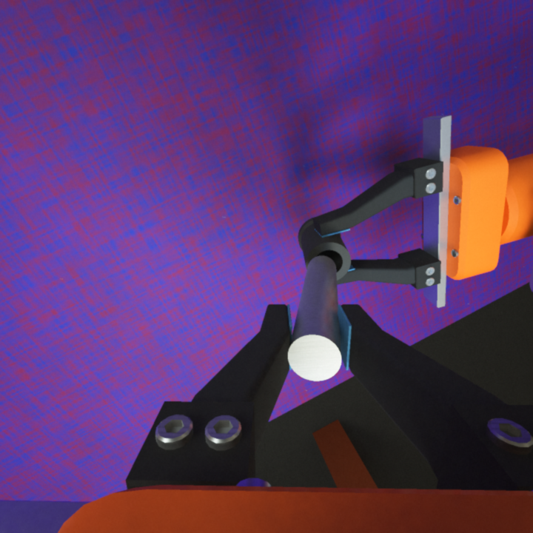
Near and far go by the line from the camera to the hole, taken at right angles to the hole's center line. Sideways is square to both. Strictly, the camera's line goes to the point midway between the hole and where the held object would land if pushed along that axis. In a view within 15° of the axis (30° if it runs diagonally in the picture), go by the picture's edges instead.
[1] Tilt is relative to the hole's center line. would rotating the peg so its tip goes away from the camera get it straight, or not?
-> no

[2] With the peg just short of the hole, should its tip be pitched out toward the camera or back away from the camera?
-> Out toward the camera

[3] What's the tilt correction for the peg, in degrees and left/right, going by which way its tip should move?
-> 6° left

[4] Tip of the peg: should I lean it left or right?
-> Left.

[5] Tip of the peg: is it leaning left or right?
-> Right.

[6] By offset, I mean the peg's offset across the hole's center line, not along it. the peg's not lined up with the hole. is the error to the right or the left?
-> to the left

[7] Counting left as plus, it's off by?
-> 4.6 mm

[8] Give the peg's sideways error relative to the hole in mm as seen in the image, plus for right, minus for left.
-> -4.6 mm
